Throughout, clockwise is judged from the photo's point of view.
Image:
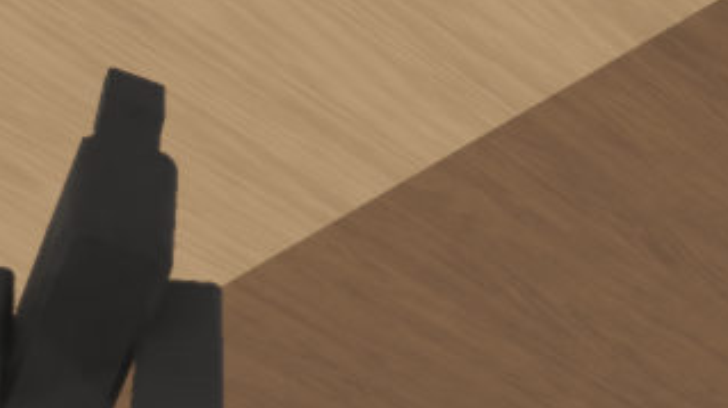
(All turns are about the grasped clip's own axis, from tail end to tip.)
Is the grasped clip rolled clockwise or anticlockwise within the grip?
clockwise

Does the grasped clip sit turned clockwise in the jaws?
yes
